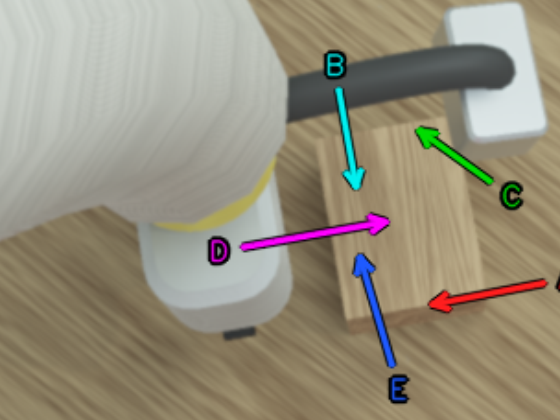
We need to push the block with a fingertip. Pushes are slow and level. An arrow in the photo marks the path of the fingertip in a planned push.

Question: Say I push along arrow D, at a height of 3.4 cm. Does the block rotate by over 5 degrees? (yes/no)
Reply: no
